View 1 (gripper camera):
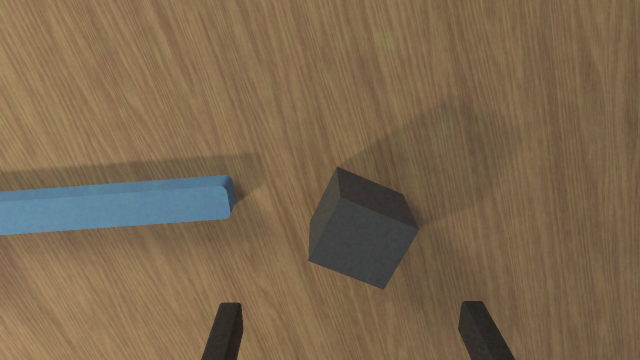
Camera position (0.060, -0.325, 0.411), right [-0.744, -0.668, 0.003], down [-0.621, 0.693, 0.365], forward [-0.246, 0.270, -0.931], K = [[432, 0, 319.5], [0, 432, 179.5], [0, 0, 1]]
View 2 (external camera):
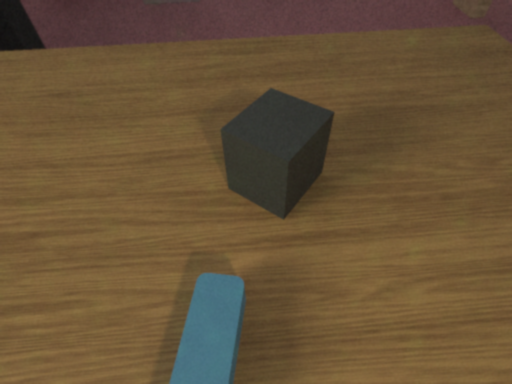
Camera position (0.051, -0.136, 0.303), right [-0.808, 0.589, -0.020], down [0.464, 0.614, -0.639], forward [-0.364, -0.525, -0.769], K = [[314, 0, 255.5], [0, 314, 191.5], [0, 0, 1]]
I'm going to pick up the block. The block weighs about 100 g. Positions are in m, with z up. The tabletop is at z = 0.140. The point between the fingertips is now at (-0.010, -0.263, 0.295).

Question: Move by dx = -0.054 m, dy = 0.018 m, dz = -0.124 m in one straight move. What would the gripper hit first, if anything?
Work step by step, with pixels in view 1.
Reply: Path of the gripper's tip: (351, 316) to (379, 251)
Height above the table: 0.155 m to 0.032 m
After 0.115 m, a finger hits the block at (315, 249).
Answer: The block

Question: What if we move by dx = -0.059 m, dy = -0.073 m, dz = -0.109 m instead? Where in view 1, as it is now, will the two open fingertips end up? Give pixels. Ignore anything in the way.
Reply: (442, 163) and (571, 163)

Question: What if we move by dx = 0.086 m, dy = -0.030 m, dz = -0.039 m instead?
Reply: (116, 53) and (323, 52)

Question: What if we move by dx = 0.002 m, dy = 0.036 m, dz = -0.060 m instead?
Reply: (214, 278) and (362, 277)
